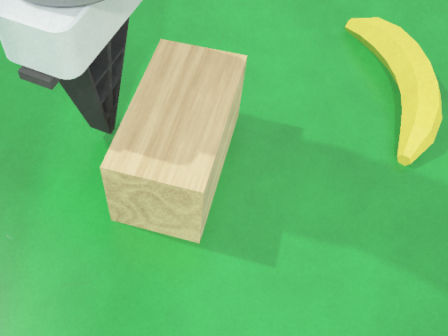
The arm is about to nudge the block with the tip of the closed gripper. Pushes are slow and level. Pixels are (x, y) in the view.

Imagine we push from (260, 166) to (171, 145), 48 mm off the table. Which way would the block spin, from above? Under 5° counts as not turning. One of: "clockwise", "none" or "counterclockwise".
clockwise

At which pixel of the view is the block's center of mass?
(179, 137)

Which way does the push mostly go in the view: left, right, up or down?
left
